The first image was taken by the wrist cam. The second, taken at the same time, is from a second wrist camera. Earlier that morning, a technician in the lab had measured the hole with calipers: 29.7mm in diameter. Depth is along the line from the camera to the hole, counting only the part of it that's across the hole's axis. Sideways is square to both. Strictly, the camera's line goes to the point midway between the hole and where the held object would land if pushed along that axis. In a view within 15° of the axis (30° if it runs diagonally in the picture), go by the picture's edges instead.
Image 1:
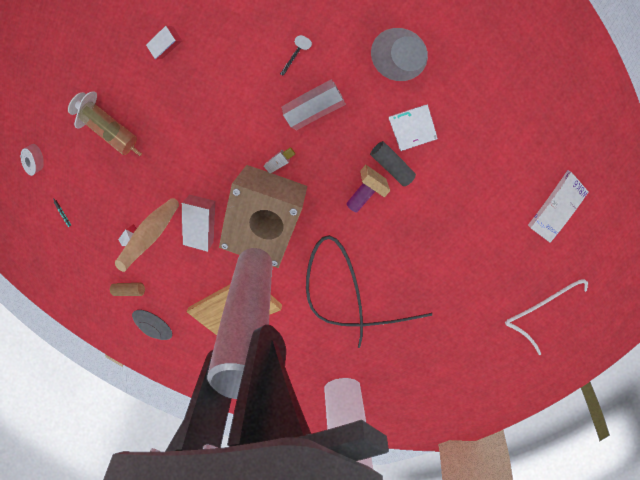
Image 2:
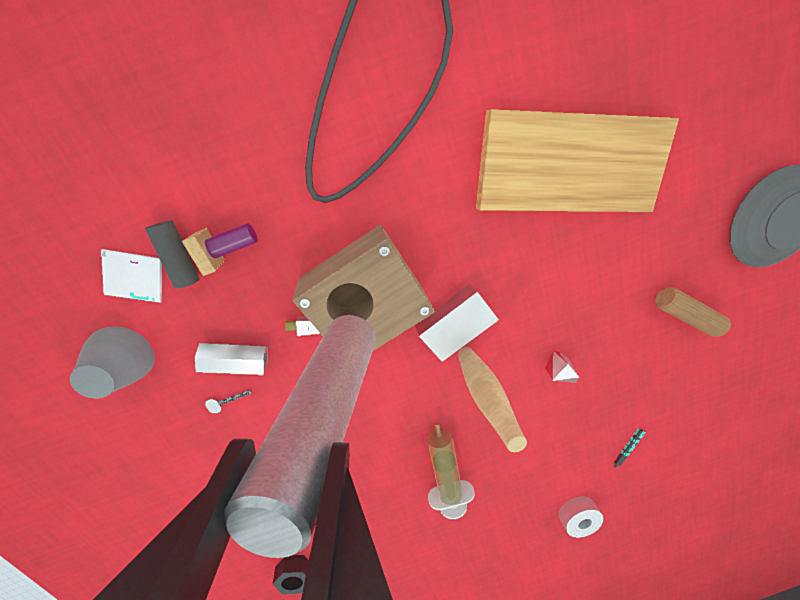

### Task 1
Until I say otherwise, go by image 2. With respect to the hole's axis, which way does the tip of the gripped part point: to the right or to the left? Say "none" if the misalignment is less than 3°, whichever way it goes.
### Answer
Right
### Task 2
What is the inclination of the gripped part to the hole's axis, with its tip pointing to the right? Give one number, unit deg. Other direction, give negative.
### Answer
+15
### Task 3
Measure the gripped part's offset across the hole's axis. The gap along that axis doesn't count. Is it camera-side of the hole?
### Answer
Yes.
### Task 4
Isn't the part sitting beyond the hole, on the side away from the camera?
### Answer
No
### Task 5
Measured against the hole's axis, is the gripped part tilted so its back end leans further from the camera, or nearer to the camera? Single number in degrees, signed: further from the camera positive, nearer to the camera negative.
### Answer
+3
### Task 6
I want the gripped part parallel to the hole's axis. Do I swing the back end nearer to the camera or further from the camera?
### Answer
Nearer
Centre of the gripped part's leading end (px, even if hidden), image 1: (255, 262)
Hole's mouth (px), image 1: (266, 225)
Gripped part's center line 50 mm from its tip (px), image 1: (247, 305)
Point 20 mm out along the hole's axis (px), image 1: (260, 239)
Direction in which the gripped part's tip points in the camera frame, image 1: [-0.11, -0.42, 0.90]
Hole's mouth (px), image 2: (350, 305)
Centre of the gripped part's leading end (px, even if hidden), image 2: (352, 334)
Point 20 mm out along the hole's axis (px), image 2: (350, 318)
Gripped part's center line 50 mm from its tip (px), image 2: (324, 398)
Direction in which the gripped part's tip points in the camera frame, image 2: [0.12, -0.43, 0.89]
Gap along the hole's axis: 4.54 cm
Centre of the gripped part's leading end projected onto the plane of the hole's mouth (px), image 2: (350, 300)
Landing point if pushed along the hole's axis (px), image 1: (268, 227)
